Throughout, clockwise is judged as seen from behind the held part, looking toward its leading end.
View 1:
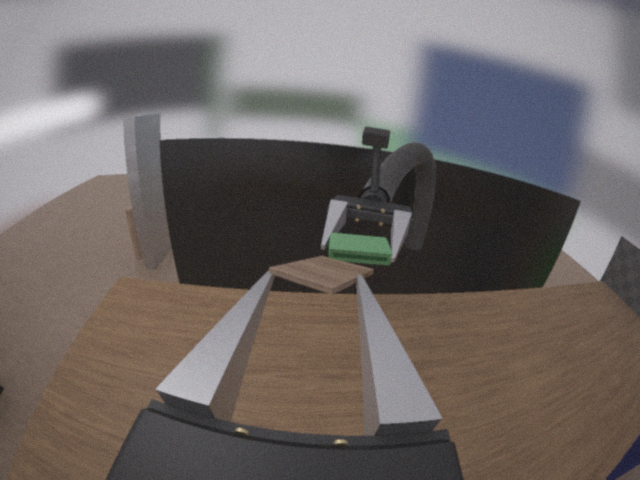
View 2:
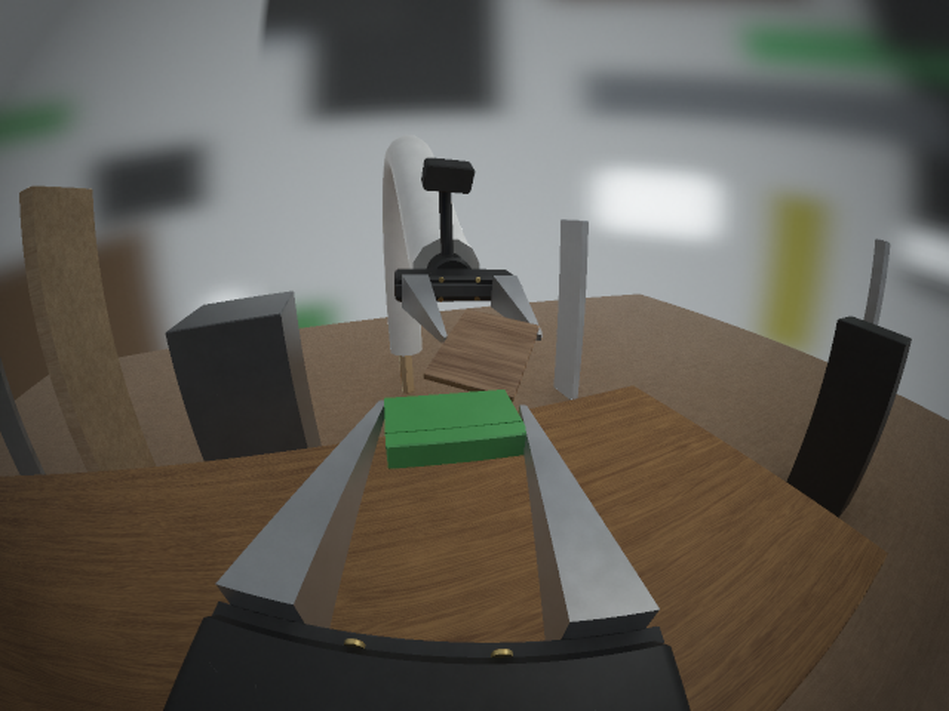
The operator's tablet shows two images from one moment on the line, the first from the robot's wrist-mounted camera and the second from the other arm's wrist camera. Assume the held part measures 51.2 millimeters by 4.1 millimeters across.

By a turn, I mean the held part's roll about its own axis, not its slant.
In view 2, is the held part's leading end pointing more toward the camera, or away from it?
toward

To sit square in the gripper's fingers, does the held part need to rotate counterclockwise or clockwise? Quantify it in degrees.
counterclockwise, 5°
